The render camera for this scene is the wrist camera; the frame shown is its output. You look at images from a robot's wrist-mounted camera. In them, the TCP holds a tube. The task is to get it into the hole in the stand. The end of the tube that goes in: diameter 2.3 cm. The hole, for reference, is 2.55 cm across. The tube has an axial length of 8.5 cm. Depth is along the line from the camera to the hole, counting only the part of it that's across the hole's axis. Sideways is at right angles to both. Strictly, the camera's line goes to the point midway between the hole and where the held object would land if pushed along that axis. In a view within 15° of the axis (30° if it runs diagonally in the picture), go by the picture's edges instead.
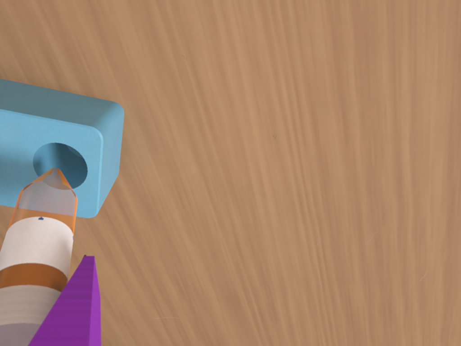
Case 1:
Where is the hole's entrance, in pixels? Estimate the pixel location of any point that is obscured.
(60, 167)
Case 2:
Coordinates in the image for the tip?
(55, 172)
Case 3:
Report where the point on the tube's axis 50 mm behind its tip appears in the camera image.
(37, 254)
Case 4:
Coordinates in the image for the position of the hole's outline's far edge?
(45, 183)
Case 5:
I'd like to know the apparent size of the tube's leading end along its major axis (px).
13 px
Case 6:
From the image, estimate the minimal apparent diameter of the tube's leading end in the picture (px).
9 px
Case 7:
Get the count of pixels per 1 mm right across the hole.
2.2
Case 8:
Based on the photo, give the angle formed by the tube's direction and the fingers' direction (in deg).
17°
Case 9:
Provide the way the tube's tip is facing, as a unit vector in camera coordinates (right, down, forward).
[-0.26, -0.61, 0.75]
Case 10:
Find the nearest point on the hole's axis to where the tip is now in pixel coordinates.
(58, 169)
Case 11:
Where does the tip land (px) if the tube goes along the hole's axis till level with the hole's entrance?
(56, 170)
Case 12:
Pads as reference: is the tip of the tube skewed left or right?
Left
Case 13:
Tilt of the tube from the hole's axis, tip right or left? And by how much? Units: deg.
Left, 17°
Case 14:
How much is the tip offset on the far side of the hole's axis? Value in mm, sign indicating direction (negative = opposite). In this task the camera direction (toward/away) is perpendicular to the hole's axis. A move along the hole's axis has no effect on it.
2.8
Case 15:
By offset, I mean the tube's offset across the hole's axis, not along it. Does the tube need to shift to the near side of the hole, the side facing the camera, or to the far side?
near
